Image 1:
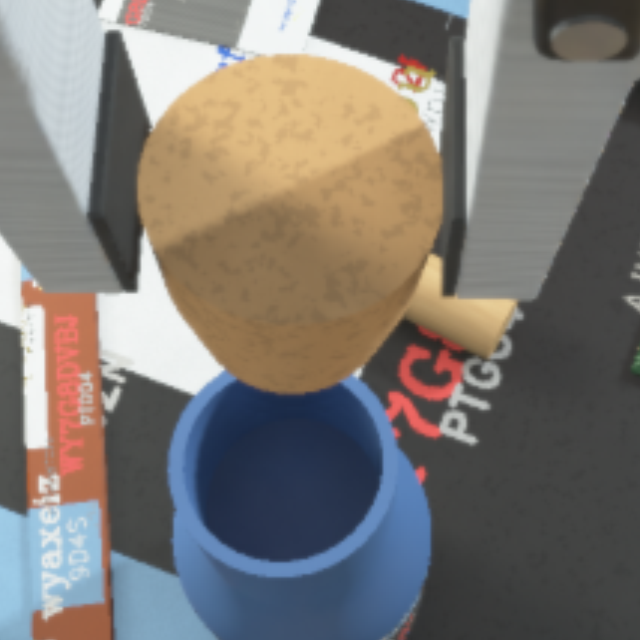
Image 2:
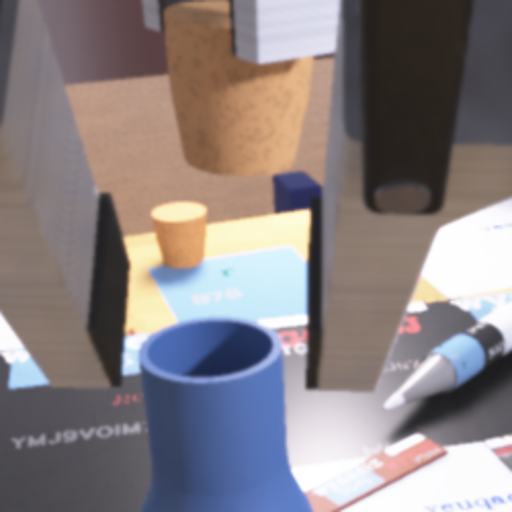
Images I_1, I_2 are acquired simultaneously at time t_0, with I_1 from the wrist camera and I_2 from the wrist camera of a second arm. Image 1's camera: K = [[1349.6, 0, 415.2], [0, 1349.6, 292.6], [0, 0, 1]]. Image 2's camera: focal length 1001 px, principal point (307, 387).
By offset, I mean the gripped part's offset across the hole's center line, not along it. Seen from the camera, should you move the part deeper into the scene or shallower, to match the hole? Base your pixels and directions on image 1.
Shallower
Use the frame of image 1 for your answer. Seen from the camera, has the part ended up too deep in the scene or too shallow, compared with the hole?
Too deep
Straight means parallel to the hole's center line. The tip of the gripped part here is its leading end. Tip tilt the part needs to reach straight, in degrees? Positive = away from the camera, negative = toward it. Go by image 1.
+2°
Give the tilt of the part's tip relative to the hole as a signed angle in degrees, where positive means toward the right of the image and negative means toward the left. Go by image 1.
-4°
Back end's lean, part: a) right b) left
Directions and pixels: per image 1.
a
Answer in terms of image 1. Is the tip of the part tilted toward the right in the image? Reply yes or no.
no
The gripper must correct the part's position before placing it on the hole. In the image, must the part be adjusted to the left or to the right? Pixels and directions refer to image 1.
To the left
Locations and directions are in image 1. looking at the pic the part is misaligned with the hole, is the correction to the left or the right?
to the left
